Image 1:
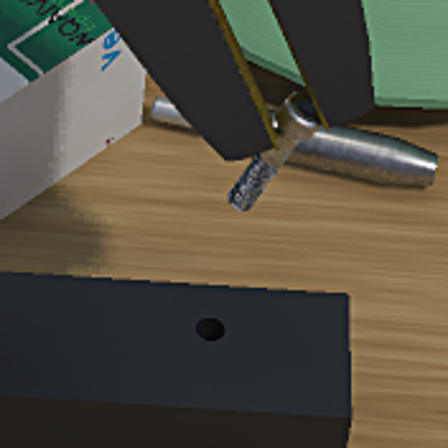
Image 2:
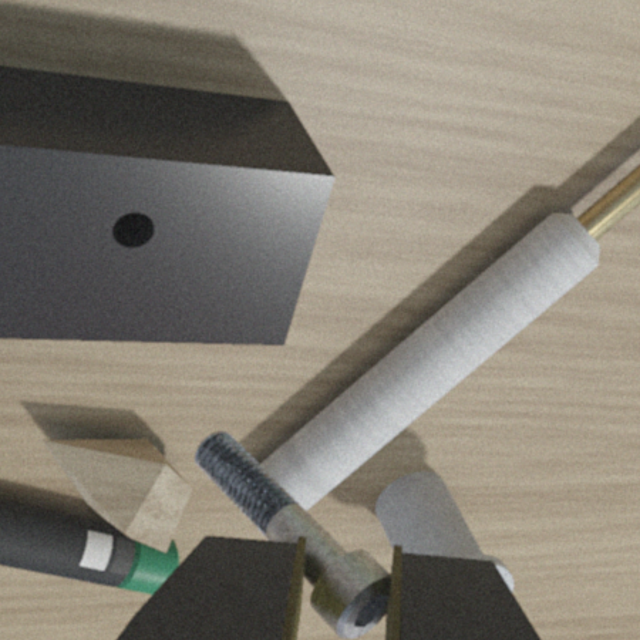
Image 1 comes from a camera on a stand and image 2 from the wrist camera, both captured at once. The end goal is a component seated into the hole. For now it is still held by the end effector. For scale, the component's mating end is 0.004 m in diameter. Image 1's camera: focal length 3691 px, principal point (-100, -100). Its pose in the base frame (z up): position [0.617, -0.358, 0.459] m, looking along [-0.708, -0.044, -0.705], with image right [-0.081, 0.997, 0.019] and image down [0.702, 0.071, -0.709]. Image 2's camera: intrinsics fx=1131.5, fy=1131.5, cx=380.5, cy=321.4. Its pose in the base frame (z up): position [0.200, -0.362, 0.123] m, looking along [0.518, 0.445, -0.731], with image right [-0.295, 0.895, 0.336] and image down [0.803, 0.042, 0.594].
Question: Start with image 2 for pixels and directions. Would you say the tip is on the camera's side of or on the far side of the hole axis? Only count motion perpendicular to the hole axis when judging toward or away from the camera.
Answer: far side
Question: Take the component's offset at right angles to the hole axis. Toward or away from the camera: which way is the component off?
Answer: Away from the camera
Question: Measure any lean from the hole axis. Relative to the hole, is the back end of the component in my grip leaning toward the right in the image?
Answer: Yes
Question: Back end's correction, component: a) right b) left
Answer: b
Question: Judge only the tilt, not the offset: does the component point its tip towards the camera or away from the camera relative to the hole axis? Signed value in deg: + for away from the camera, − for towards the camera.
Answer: -7
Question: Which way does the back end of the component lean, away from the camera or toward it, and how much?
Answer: Away from the camera, 7 degrees.
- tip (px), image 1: (238, 201)
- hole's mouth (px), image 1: (210, 329)
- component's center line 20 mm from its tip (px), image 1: (301, 115)
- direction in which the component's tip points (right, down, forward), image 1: [-0.39, 0.67, 0.64]
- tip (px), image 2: (211, 447)
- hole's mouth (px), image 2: (133, 230)
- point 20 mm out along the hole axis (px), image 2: (170, 343)
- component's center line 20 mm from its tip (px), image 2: (357, 597)
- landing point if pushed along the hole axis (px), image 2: (144, 247)
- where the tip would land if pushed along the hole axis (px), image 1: (220, 340)
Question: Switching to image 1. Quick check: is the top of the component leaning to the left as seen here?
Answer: No.
